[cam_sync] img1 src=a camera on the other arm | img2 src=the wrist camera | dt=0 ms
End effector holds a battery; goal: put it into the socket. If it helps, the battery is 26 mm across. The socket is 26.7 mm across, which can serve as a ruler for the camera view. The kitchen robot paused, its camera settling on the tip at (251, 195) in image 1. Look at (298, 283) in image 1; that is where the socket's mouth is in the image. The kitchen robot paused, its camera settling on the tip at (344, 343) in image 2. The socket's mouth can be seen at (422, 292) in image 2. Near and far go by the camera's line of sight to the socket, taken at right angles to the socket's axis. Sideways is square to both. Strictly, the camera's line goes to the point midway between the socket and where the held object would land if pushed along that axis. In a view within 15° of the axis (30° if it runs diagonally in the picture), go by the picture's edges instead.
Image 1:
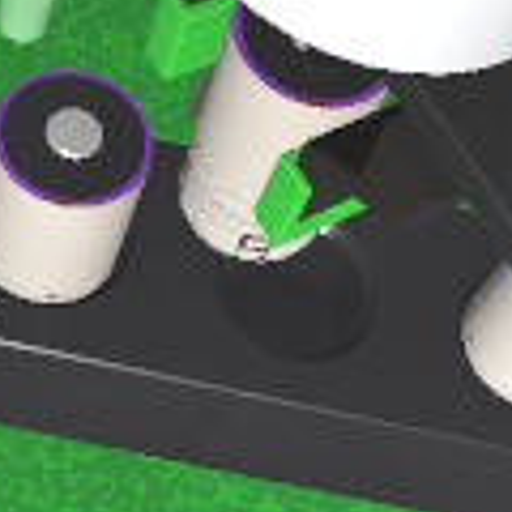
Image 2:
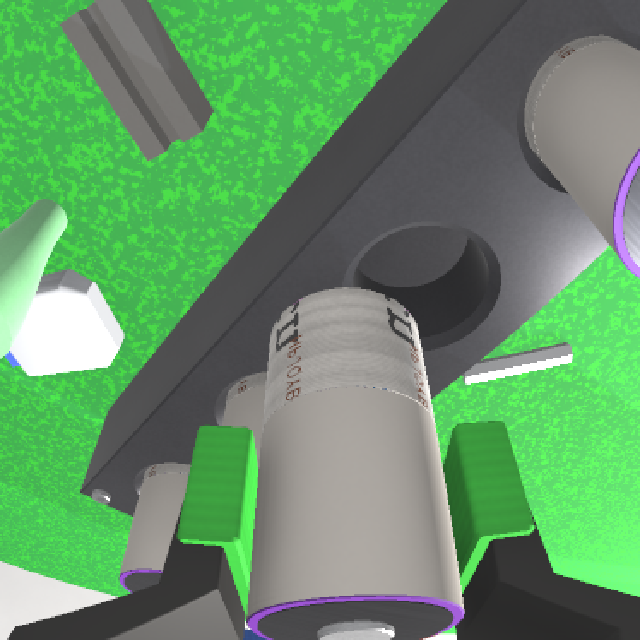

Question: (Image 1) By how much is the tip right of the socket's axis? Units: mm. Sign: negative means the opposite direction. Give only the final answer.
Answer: -14.5
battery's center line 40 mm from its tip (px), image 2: (353, 558)
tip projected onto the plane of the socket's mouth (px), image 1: (238, 223)
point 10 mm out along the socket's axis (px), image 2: (431, 327)

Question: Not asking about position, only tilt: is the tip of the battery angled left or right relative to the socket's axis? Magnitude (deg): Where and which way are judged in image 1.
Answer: right, 1 degree

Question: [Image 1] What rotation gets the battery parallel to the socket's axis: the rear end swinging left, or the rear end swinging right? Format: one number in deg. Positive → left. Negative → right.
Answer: -1
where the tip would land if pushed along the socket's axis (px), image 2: (342, 308)

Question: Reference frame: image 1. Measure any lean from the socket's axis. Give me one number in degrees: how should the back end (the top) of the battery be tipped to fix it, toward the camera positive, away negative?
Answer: -2°

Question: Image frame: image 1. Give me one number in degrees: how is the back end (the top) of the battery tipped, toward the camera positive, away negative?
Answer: +2°
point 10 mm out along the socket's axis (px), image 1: (313, 256)
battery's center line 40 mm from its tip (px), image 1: (303, 69)

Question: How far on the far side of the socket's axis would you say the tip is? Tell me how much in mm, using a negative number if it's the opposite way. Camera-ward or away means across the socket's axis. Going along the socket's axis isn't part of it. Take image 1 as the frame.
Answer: 5.2

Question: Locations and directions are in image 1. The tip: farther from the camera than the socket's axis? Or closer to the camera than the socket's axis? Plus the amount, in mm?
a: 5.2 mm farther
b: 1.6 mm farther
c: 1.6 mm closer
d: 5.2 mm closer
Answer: a

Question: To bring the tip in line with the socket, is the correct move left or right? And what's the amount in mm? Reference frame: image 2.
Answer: right, 15.4 mm
